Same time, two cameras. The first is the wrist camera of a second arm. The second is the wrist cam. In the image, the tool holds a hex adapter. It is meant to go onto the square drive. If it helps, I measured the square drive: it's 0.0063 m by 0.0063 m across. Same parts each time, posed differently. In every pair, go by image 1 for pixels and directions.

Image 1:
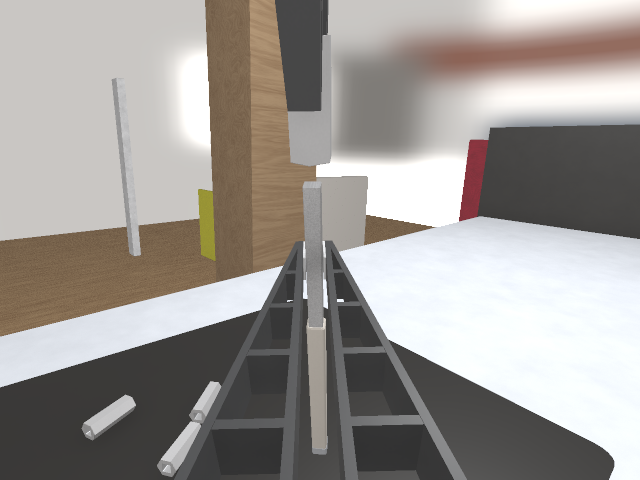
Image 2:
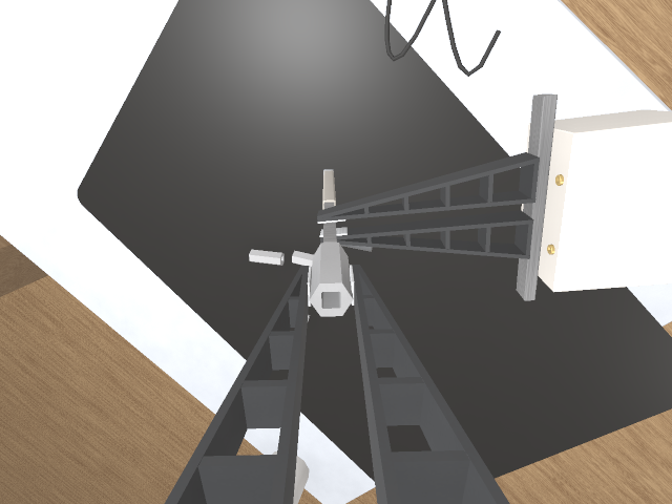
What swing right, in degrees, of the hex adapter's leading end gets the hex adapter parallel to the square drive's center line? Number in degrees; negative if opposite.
0
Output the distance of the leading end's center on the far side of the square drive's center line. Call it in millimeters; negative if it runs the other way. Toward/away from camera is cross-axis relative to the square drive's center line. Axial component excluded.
0
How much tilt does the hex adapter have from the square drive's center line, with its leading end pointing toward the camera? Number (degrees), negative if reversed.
0
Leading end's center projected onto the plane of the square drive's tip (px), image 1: [312, 184]

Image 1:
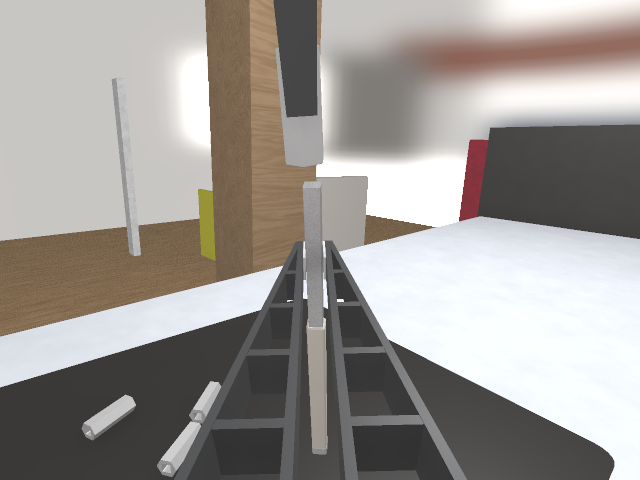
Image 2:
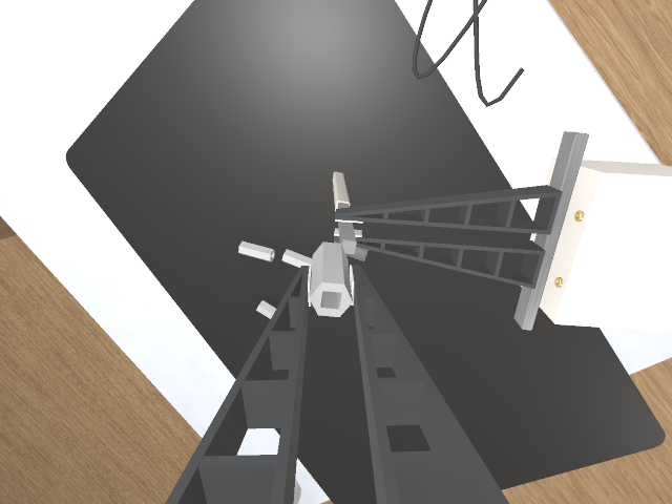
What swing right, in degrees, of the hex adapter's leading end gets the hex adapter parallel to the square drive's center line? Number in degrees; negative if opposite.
-1
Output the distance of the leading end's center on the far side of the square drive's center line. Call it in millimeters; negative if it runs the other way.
+8
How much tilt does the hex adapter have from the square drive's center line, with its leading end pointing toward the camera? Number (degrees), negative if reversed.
0
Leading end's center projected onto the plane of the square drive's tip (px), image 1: [305, 177]
